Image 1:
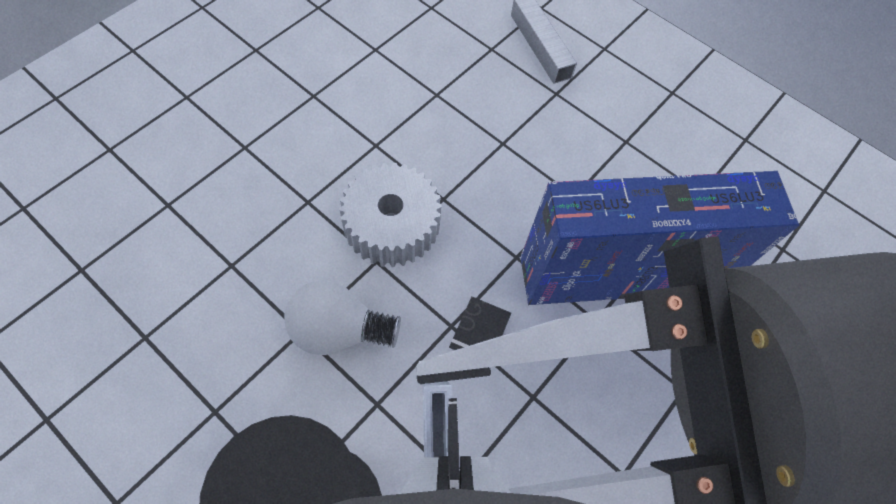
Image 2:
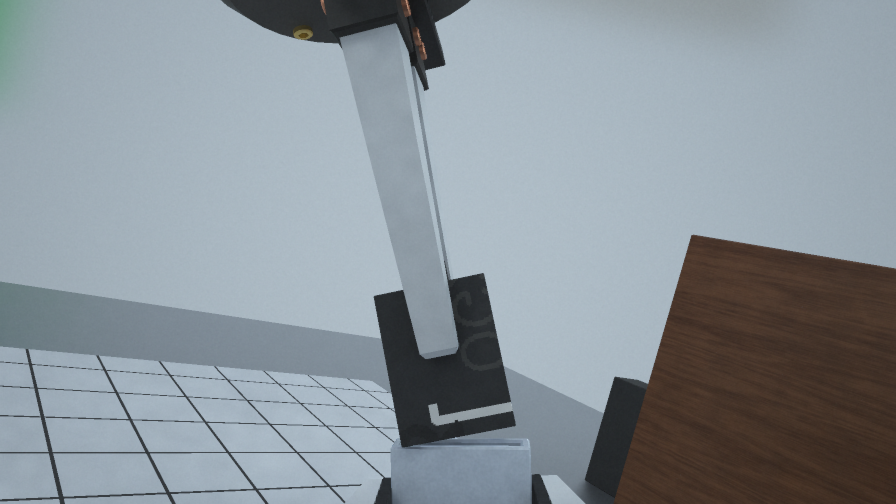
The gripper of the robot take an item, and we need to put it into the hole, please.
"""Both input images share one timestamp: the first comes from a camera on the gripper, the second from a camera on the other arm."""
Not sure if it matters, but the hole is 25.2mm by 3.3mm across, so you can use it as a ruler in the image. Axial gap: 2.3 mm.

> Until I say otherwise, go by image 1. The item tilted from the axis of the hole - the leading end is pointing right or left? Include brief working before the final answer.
Leading end at [454, 445]
20 mm back along its center line: [455, 479]
If it were straight, that would be at [461, 461]
The difference has a component of 6.2 px left
At about 4.62 px/mm, that's 6.2 / 4.62 = 1.3 mm
Its rear end leans asin(1.3 / 20) = 4° that way, so its leading end points right
Answer: right

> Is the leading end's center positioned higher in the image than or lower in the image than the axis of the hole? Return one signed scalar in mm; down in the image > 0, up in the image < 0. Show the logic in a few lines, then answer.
Leading end at [454, 445], hole at [439, 444]
Gap along the axis ≈ 2.3 mm
Pushed straight in, it lands at [453, 443]
Its miss has a component of 0.2 px up in the image
Scale that way ≈ 4.1 px/mm
Offset = 0.2 / 4.1 = 0.0 mm
Answer: 0.0

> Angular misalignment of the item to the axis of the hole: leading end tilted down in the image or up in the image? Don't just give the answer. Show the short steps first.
Leading end at [454, 445]
20 mm back along its center line: [455, 479]
If it were straight, that would be at [461, 461]
The difference has a component of 18.0 px down in the image
At about 4.83 px/mm, that's 18.0 / 4.83 = 3.7 mm
Its rear end leans asin(3.7 / 20) = 11° that way, so its leading end points up in the image
Answer: up

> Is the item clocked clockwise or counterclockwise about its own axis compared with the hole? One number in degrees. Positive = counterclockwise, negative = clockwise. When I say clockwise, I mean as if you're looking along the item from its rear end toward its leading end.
1
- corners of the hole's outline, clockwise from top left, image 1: [431, 393], [444, 393], [447, 496], [434, 496]
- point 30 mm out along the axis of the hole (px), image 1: [446, 469]
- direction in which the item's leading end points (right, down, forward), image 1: [0.01, -0.04, 1.00]
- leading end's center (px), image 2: [458, 436]
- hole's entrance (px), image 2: [460, 442]
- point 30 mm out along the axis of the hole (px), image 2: [457, 301]
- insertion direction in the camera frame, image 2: [0.02, 1.00, -0.03]
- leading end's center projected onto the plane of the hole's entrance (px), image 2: [459, 447]

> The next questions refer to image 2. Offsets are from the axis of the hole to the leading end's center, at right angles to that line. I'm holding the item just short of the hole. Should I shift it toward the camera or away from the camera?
I should shift it away from the camera.
